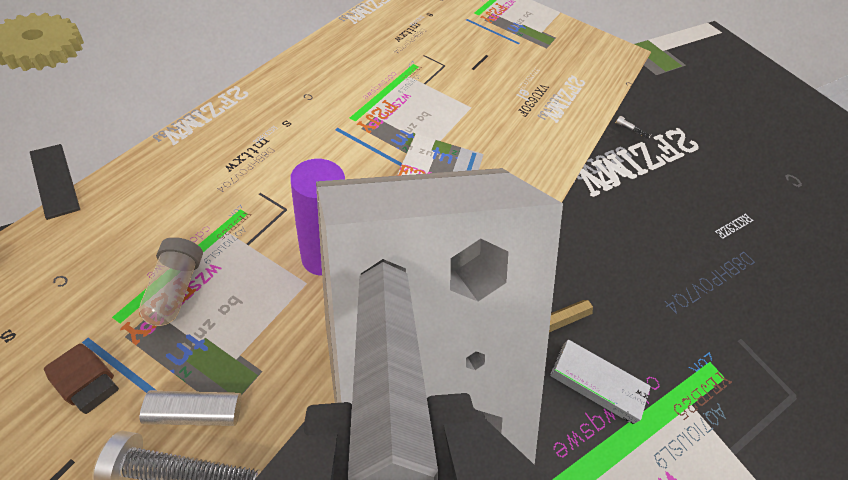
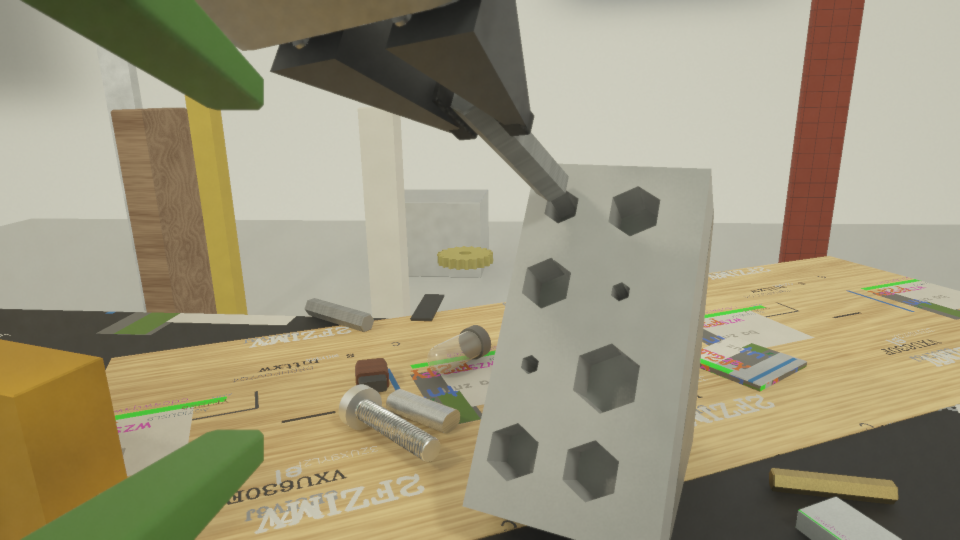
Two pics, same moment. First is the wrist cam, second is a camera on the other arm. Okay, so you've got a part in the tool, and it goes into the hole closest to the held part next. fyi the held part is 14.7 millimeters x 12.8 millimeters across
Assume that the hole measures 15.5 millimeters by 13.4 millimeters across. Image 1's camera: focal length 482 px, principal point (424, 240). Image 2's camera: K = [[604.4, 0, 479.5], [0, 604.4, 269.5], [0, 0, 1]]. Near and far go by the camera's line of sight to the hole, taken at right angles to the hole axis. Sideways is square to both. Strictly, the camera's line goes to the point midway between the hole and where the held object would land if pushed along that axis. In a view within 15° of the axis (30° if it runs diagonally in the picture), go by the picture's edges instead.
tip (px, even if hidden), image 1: (384, 285)
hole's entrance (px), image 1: (383, 282)
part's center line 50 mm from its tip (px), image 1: (390, 415)
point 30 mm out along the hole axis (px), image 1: (406, 338)
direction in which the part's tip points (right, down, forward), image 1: [-0.10, -0.37, 0.93]
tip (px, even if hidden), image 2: (553, 186)
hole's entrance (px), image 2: (561, 206)
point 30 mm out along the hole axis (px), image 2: (541, 174)
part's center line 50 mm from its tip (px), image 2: (493, 121)
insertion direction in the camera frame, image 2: [0.36, 0.30, 0.88]
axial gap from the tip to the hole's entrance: 10 mm
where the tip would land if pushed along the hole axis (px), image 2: (559, 196)
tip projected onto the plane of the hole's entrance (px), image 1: (377, 269)
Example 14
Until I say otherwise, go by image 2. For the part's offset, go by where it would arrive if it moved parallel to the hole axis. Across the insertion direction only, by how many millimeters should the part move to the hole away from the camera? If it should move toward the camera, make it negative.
-5 mm
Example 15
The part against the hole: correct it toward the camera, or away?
toward the camera
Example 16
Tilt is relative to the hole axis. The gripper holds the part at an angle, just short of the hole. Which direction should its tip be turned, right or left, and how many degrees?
Left, 7 degrees
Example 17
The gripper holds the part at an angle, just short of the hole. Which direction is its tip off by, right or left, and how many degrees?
Right, 7 degrees
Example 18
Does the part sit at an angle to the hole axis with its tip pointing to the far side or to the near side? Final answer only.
near side
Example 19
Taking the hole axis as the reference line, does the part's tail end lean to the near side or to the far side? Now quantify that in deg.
far side, 6°
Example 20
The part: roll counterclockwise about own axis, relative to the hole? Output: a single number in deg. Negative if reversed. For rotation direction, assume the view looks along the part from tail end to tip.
0
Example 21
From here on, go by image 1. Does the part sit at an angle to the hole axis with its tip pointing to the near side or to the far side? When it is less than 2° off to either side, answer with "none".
far side
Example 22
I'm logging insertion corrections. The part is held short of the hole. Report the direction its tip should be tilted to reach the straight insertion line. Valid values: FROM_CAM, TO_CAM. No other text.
TO_CAM
